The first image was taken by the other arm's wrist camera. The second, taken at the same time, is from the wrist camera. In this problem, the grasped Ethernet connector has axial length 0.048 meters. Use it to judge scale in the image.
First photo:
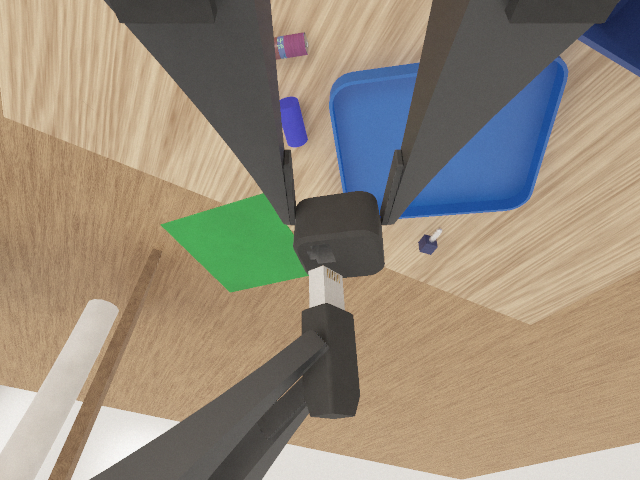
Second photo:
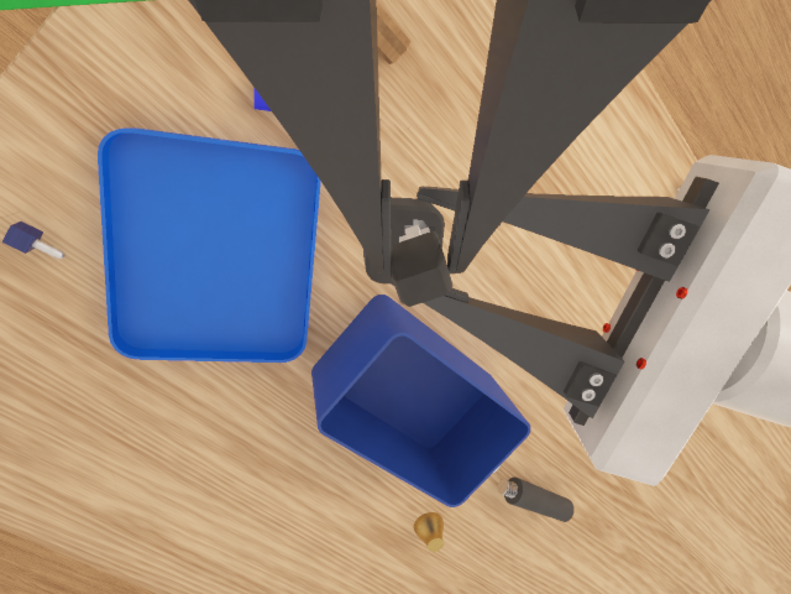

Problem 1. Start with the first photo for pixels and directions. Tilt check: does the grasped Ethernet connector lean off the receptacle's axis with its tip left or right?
Left
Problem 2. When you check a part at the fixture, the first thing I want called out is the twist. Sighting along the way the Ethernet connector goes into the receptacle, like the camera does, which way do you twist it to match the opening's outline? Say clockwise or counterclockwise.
clockwise
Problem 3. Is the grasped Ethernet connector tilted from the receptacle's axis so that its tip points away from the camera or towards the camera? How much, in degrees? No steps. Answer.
Towards, 6°
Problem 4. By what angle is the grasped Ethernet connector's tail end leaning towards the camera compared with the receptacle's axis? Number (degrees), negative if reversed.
-6
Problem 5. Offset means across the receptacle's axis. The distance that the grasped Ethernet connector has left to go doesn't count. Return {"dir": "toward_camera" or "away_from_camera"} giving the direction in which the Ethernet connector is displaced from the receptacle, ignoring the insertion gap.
{"dir": "away_from_camera"}
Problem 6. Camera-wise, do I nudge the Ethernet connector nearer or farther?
nearer
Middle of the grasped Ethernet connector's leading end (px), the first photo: (325, 272)
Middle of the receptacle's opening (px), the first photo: (323, 254)
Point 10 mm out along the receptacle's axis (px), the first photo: (322, 277)
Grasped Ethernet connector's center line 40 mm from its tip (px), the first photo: (331, 388)
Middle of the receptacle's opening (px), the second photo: (419, 234)
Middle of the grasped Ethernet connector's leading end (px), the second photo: (416, 240)
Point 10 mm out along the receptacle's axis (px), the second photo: (423, 241)
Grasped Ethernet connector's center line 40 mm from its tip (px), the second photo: (421, 277)
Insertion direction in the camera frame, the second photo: [-0.11, -0.36, 0.93]
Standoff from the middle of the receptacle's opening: 6.9 mm
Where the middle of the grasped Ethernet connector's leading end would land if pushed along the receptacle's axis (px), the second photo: (413, 235)
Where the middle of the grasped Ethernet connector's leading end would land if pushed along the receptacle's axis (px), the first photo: (326, 257)
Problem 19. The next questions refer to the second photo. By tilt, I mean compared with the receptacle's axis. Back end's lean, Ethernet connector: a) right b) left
b
